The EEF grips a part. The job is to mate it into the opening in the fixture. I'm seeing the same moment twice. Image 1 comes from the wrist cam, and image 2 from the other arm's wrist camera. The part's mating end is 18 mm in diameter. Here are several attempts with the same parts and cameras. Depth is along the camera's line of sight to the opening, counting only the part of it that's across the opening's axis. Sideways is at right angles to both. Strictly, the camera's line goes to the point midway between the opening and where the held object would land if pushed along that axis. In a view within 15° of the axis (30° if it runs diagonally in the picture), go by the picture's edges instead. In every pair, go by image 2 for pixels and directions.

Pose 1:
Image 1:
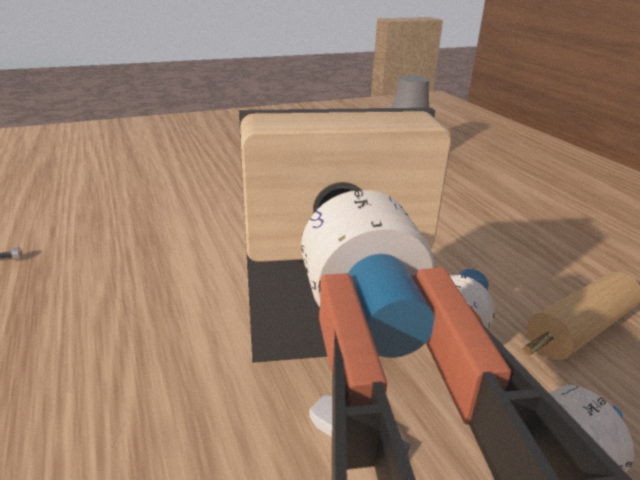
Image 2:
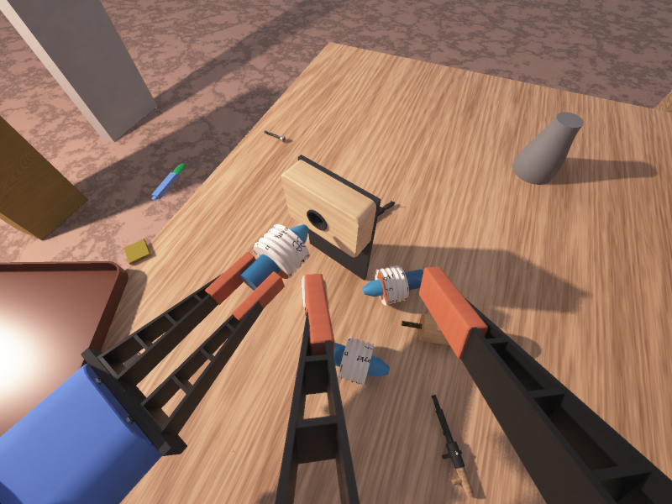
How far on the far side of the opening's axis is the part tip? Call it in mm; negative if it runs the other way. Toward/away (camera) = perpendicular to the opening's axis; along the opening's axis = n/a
-2.4

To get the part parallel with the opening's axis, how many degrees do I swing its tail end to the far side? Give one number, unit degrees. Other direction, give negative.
1

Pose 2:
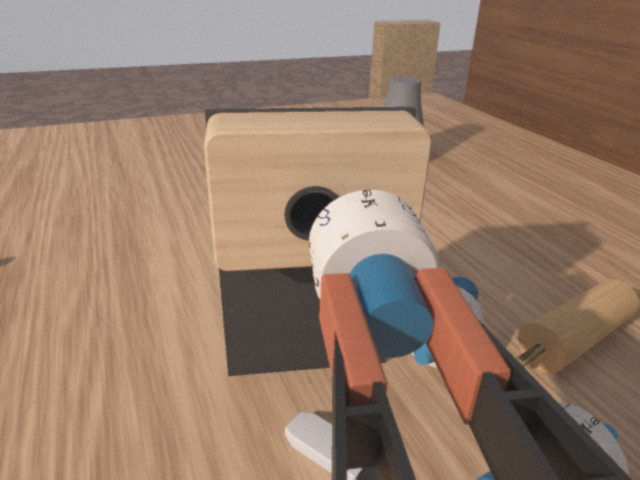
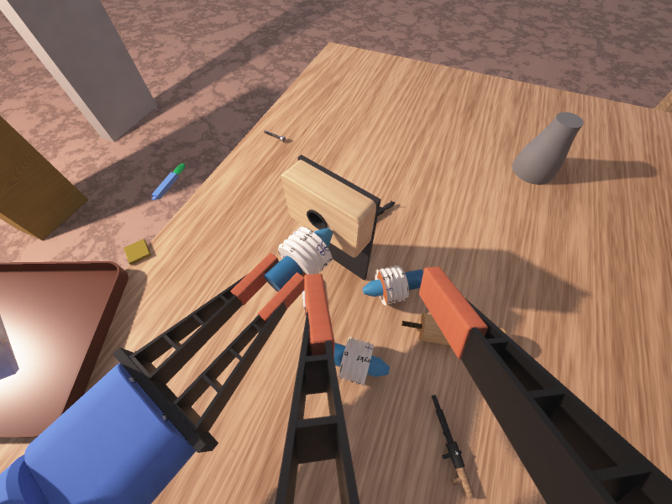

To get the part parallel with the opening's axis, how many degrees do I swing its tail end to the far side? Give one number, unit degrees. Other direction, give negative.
-1

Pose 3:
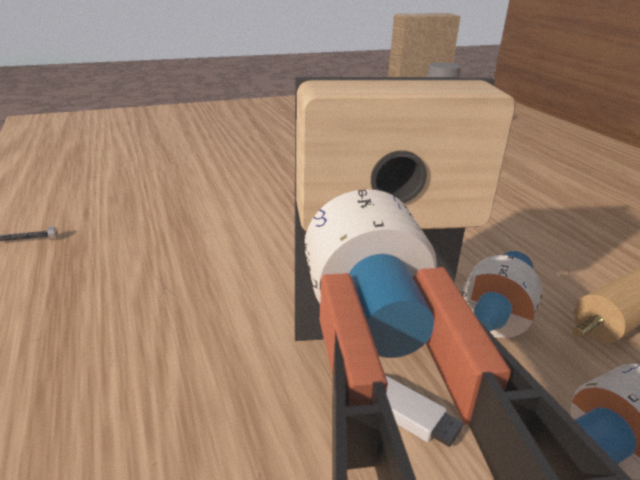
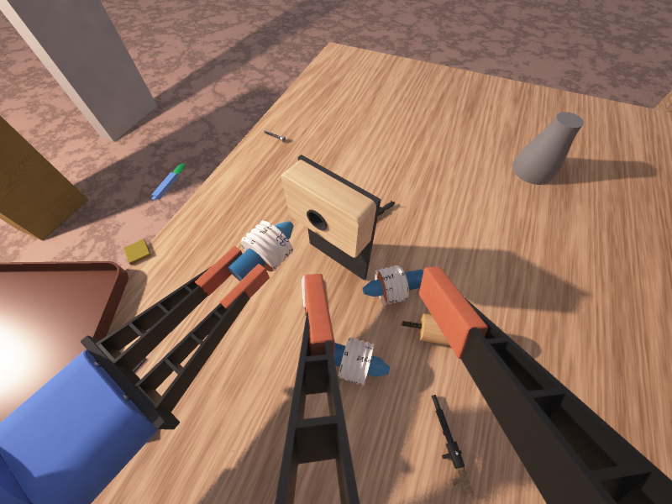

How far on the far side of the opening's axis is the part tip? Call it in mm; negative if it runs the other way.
19.5

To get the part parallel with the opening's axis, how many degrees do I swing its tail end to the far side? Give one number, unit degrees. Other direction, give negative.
1

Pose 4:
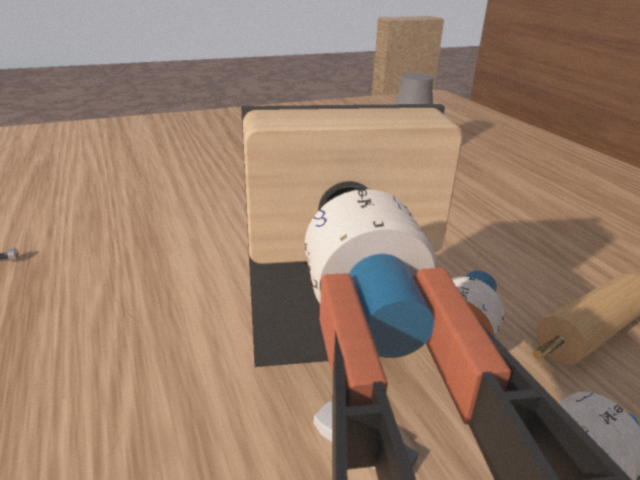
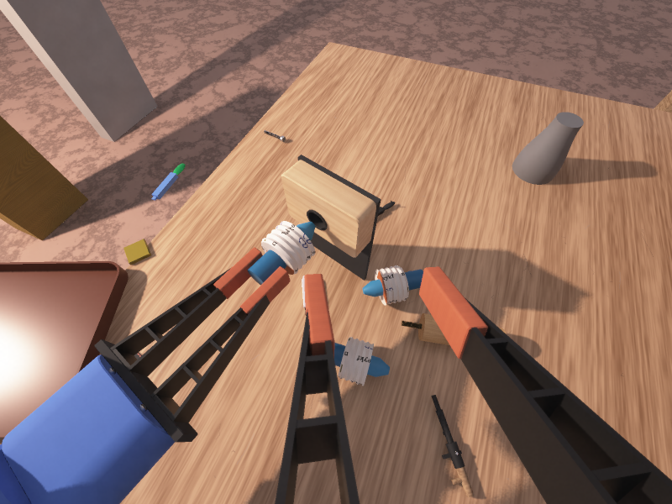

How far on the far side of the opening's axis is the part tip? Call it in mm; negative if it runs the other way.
0.0

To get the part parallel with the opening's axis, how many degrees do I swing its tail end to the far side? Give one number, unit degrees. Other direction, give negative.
0
